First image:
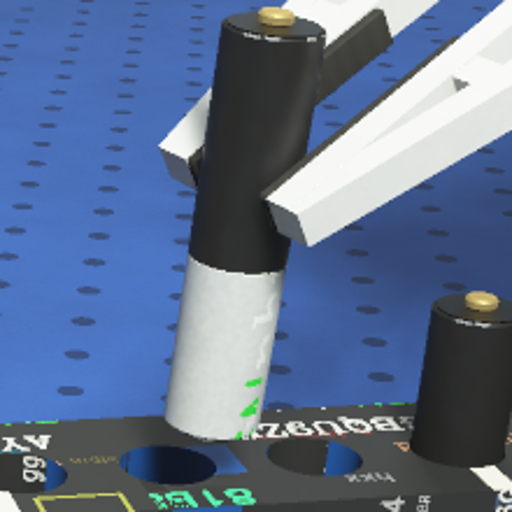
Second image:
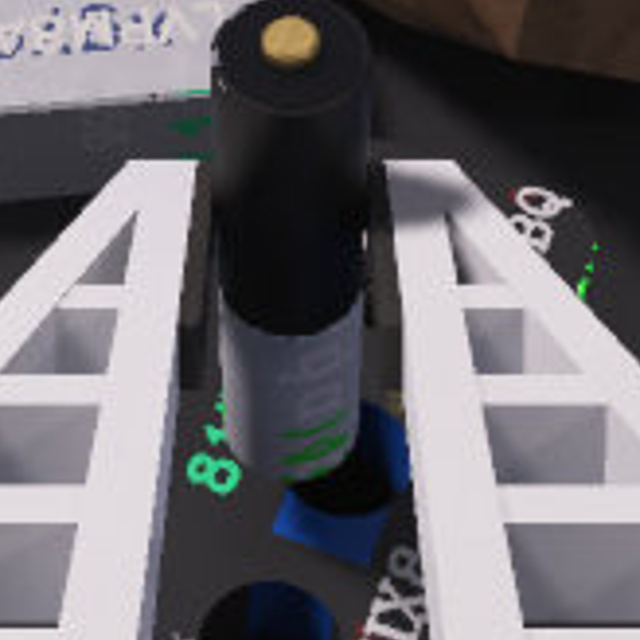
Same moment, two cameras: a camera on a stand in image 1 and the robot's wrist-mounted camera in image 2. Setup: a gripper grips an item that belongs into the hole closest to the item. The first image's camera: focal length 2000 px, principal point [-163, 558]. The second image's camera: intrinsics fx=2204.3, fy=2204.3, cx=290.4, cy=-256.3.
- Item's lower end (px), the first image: [210, 421]
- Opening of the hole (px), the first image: [168, 464]
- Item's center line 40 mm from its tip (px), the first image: [268, 63]
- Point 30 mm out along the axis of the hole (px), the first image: [192, 208]
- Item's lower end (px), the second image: [290, 422]
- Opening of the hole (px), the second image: [344, 455]
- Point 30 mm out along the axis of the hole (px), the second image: [375, 223]
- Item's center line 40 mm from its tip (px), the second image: [290, 89]
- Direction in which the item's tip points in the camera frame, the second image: [0.00, 0.75, 0.66]
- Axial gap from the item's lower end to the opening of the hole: 6.8 mm
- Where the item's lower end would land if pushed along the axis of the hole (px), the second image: [286, 470]
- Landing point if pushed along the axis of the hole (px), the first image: [204, 477]
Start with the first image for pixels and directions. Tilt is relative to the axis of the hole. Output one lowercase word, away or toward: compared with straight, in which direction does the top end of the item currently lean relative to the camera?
toward
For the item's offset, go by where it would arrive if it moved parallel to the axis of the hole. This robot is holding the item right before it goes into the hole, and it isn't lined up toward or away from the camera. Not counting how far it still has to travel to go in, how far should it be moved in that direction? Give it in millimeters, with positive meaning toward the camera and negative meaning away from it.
-2.6 mm
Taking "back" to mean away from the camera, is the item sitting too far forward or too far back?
too far forward
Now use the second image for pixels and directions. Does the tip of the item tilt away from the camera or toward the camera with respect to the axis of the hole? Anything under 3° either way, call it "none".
none
